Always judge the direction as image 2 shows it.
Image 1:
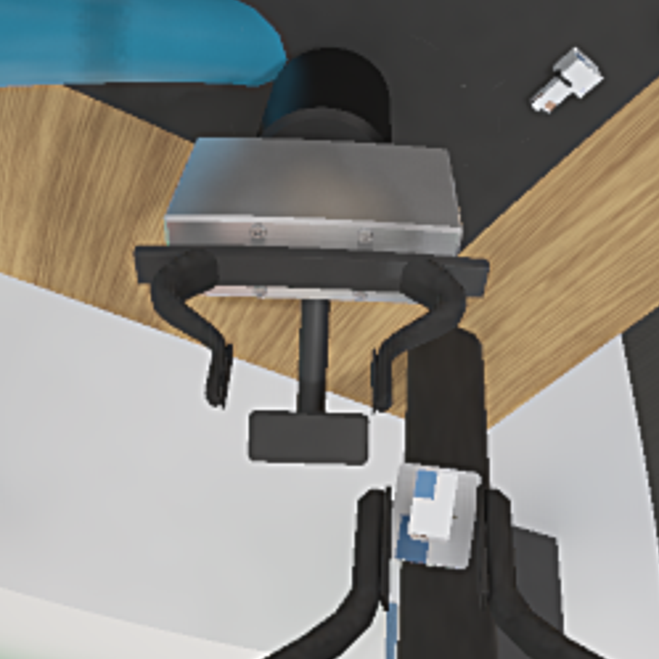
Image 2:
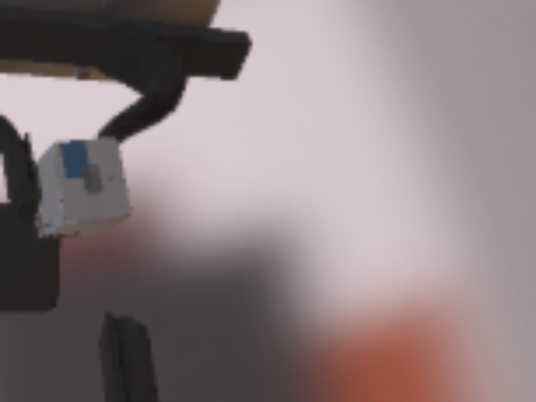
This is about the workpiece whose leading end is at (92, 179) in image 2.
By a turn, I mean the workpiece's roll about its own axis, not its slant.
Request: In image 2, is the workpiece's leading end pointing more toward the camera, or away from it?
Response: Toward
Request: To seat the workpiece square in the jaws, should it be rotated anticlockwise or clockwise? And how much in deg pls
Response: 8° clockwise
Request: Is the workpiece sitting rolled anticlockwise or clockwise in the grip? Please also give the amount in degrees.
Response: 8° anticlockwise
